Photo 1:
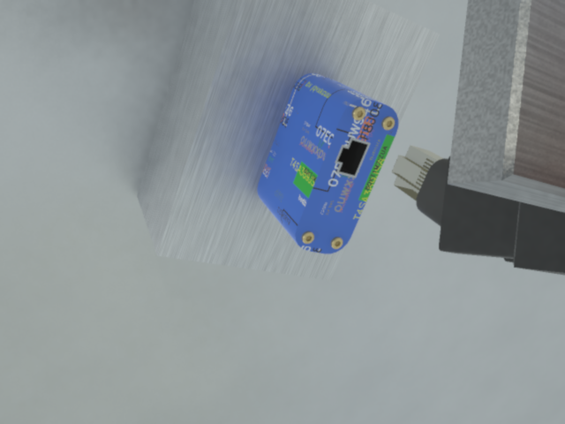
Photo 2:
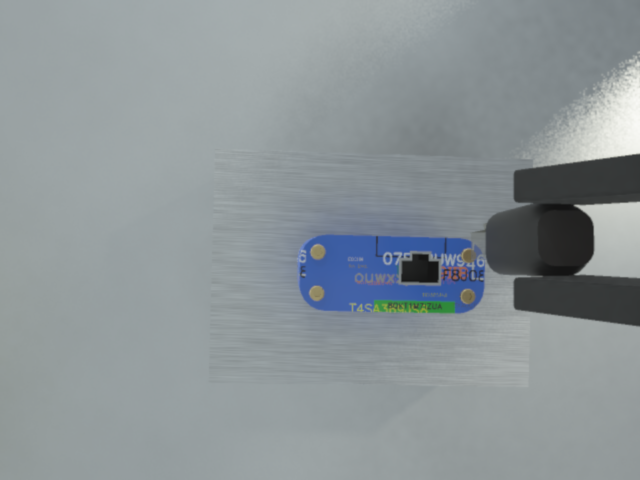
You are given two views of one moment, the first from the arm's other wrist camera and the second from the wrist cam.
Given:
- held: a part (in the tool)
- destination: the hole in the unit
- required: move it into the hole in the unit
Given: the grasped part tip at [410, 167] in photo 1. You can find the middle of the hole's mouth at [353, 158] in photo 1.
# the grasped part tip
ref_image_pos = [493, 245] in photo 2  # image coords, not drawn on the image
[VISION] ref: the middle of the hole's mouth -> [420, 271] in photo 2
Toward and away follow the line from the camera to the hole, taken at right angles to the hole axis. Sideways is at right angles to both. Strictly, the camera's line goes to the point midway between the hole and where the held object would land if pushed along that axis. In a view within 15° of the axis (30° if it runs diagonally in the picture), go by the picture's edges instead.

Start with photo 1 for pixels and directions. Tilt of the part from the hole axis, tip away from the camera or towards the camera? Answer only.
away

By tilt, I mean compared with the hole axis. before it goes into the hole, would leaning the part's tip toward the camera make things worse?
no

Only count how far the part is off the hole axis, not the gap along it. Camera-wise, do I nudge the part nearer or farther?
farther

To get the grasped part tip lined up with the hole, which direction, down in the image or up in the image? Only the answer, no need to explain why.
down

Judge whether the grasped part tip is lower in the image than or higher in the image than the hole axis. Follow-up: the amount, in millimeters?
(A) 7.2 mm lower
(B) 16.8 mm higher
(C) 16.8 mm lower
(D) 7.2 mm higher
D
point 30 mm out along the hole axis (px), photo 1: [400, 191]
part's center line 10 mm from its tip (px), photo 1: [431, 180]
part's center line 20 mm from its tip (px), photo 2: [526, 242]
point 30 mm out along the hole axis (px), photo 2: [445, 276]
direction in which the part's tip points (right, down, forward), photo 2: [-0.06, 0.05, 1.00]
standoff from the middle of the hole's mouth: 39.2 mm
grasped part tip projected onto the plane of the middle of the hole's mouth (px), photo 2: [450, 245]
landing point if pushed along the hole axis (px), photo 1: [344, 126]
